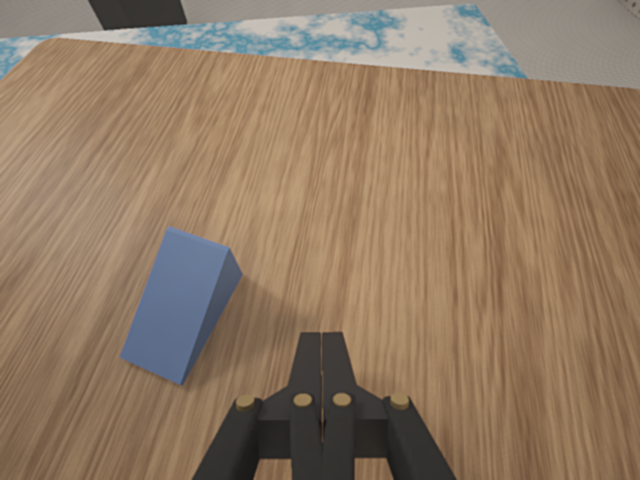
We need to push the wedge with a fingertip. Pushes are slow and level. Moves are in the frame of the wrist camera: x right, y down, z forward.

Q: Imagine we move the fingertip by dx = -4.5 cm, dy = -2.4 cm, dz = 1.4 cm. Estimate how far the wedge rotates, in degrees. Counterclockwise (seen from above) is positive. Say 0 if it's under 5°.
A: 20

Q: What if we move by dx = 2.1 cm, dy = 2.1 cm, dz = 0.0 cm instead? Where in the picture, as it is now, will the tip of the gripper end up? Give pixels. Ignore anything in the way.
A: (375, 399)
